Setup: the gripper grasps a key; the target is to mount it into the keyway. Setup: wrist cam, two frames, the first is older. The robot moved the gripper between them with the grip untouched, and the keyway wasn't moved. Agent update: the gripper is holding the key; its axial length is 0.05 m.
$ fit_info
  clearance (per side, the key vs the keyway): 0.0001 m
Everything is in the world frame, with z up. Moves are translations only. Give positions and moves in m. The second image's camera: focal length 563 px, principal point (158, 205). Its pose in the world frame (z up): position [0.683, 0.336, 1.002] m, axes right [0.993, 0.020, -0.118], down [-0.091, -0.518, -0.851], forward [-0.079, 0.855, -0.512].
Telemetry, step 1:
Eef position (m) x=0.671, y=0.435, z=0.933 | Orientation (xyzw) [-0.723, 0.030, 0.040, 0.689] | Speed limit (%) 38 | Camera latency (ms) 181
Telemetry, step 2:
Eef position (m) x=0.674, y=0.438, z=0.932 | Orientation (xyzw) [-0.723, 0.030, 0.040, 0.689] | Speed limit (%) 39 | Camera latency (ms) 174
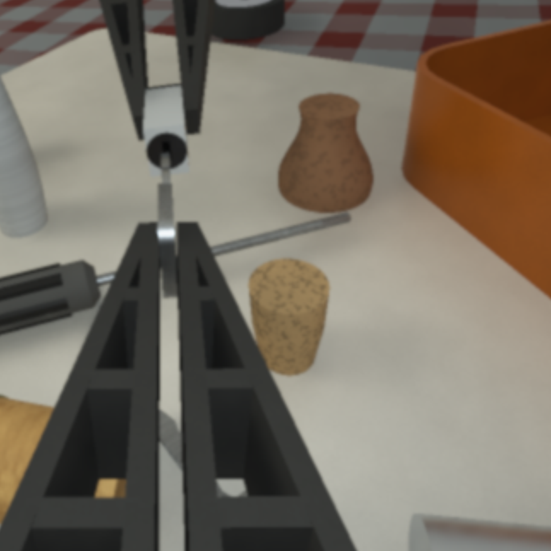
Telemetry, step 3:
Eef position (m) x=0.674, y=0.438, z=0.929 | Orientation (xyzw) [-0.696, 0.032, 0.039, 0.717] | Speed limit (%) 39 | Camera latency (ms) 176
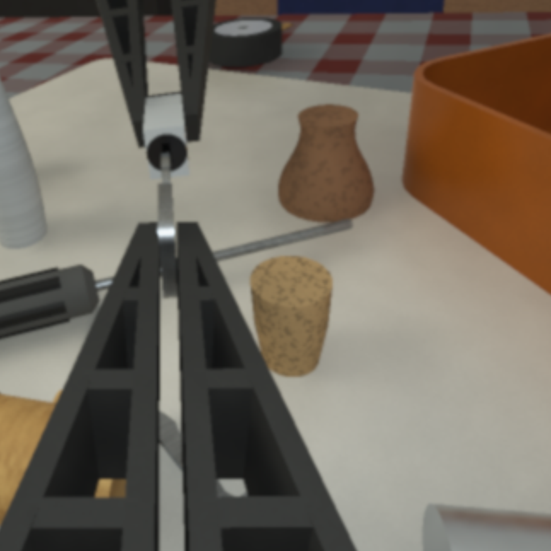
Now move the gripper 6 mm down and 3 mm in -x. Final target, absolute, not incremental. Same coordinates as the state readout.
x=0.671, y=0.438, z=0.923

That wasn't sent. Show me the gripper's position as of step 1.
x=0.671, y=0.435, z=0.933

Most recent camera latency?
176 ms
